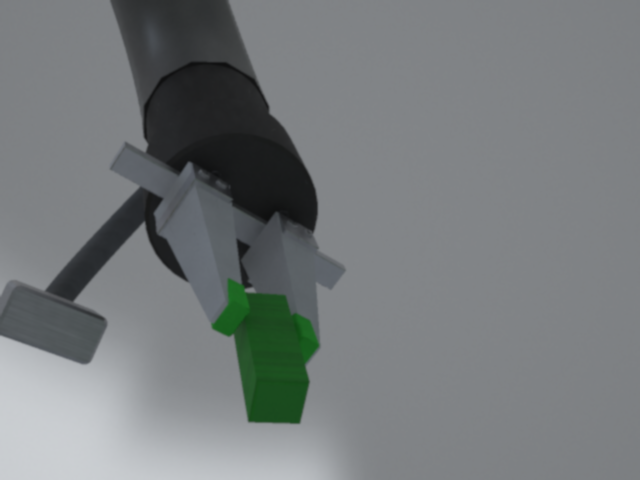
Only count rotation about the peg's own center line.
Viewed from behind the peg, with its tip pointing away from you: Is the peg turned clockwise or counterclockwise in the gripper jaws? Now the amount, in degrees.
Clockwise, 26°
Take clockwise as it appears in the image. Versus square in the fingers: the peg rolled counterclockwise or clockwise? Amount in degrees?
Counterclockwise, 26°
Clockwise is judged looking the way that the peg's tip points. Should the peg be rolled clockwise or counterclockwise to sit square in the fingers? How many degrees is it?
Counterclockwise, 26°
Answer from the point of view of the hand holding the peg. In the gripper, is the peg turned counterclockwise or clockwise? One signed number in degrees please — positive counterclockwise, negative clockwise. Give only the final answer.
-26
